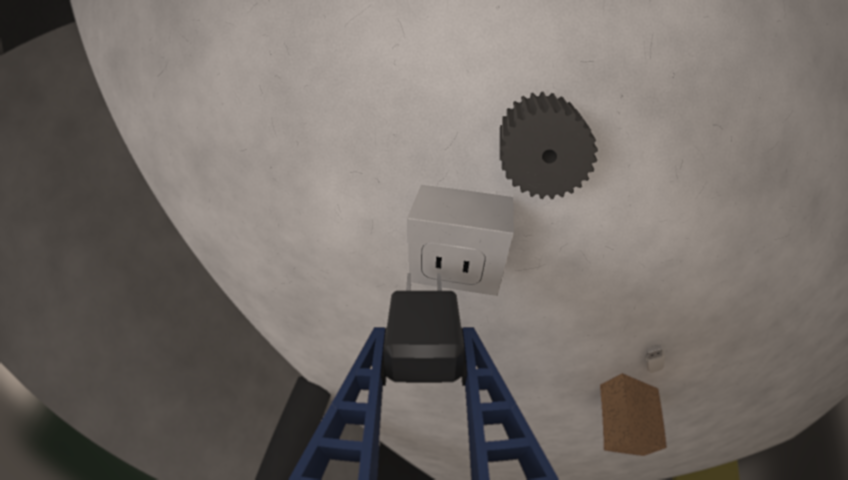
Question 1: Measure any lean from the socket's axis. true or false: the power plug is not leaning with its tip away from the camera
false
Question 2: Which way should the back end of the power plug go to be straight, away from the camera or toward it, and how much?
Away from the camera, 16 degrees.
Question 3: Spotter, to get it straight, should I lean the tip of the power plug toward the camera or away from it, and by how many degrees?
Toward the camera, 16°
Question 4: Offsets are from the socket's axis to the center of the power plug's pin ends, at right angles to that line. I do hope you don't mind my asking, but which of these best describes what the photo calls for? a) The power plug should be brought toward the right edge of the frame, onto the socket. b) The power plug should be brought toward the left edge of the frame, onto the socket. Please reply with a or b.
a
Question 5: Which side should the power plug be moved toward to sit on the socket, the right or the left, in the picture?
right
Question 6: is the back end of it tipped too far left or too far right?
right
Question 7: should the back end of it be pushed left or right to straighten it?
left
